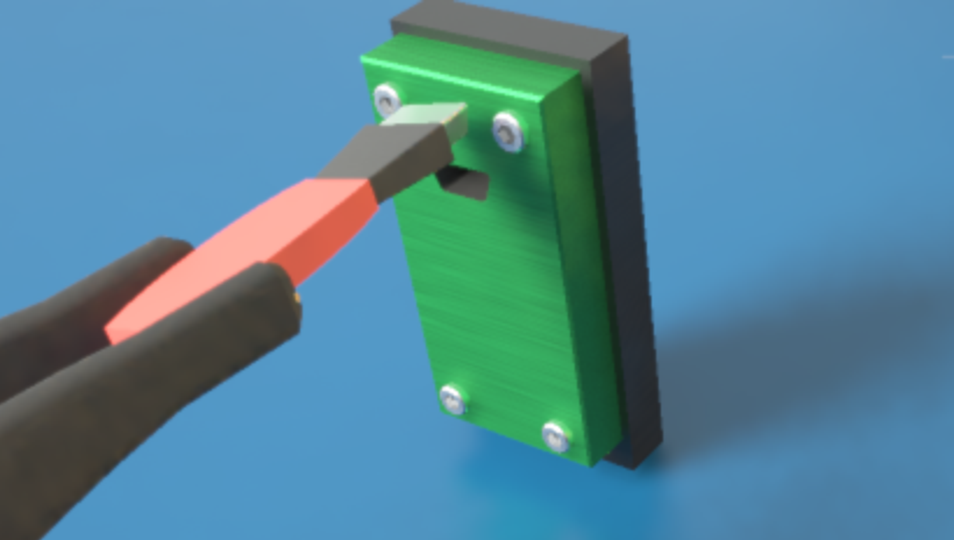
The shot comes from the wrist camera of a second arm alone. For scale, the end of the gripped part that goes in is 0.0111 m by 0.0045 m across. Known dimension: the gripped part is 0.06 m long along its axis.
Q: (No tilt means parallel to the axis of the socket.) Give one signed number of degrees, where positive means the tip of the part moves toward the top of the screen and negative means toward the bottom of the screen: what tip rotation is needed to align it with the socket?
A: -3
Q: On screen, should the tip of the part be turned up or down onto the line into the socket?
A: down
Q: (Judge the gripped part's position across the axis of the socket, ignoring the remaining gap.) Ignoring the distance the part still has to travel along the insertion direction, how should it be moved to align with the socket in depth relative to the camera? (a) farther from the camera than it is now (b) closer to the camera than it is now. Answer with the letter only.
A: a
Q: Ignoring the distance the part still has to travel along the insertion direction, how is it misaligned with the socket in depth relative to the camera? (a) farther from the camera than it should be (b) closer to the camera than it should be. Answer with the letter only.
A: b
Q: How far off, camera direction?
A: 9.1 mm too close to the camera.
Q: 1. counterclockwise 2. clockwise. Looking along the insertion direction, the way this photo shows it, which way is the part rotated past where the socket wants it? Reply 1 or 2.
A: 1
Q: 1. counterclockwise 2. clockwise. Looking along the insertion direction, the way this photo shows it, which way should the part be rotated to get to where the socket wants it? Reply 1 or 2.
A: 2
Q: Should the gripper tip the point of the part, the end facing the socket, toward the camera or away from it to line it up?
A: Toward the camera
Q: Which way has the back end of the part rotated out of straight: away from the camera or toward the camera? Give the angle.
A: Toward the camera, 7°
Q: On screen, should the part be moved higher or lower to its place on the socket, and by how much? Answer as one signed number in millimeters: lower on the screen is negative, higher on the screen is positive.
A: -8.5 mm
